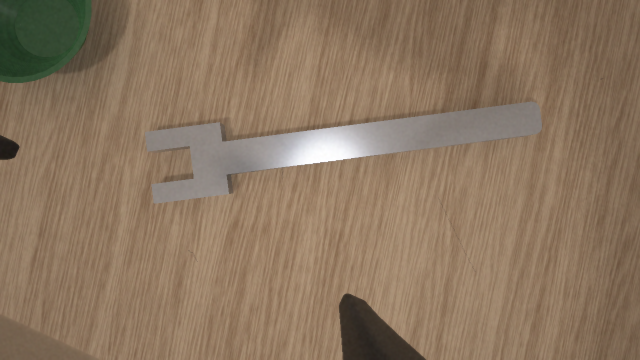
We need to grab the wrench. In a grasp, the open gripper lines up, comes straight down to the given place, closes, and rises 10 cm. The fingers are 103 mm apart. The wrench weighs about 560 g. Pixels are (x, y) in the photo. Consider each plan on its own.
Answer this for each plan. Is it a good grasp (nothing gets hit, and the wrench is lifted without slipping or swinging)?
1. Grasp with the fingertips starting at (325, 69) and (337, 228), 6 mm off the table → Yes
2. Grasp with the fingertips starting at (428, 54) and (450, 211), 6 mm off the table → No
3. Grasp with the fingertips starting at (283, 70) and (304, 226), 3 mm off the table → Yes
